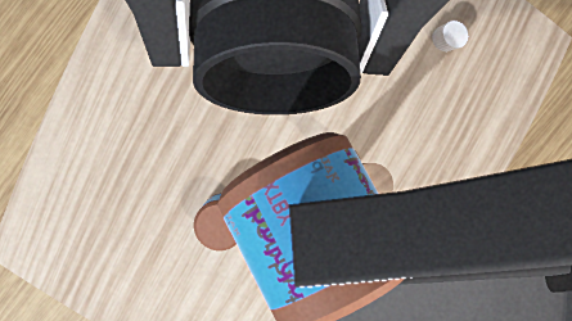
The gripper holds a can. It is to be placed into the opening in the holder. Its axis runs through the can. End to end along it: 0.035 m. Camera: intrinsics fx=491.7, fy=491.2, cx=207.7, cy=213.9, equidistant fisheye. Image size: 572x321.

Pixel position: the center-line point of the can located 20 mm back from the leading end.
(319, 242)
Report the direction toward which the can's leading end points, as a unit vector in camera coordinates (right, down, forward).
[-0.45, -0.88, 0.15]
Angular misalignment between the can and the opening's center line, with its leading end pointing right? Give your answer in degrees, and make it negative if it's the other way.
-27
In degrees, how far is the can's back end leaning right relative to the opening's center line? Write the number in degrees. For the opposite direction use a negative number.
27
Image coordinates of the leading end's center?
(278, 165)
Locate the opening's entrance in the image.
(276, 85)
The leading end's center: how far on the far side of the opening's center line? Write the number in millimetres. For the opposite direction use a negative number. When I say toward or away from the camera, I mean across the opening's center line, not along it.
2
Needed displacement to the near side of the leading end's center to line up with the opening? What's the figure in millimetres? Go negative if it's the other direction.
2
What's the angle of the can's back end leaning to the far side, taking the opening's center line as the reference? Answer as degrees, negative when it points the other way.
4
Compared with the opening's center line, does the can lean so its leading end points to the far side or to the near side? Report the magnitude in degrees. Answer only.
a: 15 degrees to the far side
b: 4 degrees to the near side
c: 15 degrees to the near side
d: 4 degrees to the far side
b
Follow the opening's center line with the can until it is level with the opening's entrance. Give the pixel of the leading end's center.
(277, 88)
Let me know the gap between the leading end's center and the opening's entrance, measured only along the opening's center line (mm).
19
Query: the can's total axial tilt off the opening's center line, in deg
28
